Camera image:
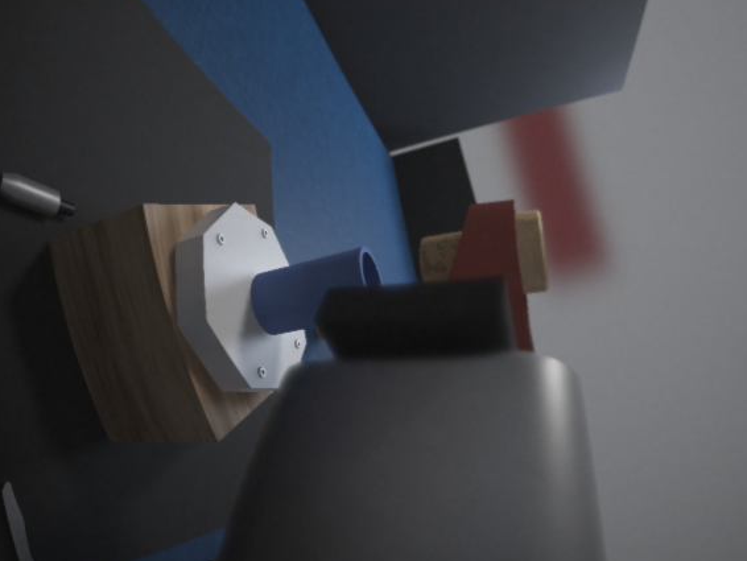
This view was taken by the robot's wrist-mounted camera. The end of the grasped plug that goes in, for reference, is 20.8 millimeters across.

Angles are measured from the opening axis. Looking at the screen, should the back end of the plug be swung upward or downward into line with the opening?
upward
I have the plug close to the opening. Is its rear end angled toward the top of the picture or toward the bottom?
Bottom
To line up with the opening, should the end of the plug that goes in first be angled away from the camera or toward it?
toward
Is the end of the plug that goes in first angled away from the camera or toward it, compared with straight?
away
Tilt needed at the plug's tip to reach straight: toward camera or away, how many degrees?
Toward, 6°
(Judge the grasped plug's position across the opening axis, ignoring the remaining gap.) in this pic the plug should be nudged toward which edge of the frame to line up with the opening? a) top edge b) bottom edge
b
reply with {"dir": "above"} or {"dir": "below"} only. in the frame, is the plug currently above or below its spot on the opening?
{"dir": "above"}
